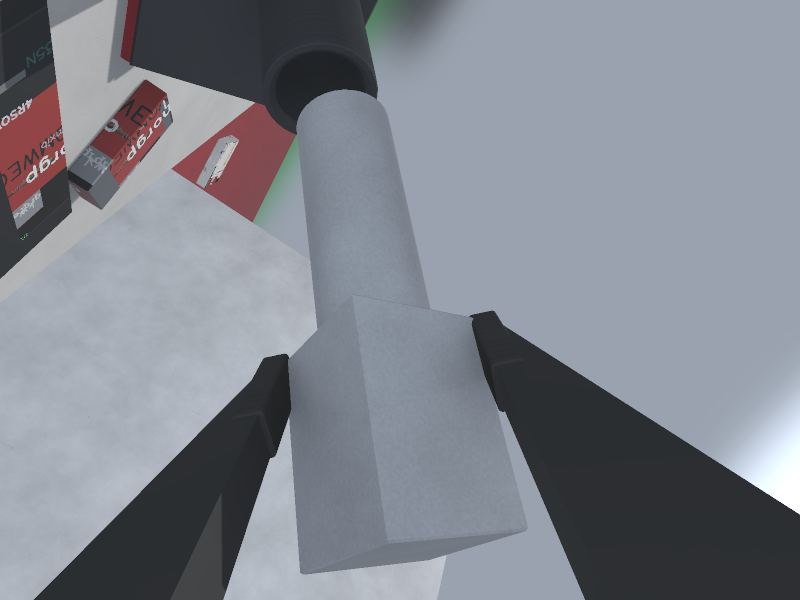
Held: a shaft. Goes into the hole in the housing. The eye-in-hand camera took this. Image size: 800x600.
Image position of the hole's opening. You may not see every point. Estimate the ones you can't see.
(321, 95)

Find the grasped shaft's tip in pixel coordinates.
(343, 128)

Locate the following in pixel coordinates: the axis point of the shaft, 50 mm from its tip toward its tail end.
(364, 256)

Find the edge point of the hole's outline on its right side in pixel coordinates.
(366, 90)

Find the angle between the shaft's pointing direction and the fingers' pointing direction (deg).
43.8°

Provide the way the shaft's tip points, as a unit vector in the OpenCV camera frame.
[-0.16, -0.86, 0.48]

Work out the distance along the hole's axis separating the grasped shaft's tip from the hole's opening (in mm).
21.8 mm

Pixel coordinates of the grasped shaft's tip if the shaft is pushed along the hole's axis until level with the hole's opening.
(336, 83)

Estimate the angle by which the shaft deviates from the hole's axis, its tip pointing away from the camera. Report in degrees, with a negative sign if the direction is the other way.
-0.3

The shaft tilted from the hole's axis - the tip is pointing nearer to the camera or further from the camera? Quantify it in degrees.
nearer, 0.3°

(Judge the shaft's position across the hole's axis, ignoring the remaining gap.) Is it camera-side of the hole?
Yes.

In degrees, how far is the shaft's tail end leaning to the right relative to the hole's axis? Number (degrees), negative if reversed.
0.1

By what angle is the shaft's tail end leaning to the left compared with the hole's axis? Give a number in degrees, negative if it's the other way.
-0.1

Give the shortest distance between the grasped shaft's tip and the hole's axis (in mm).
7.1 mm
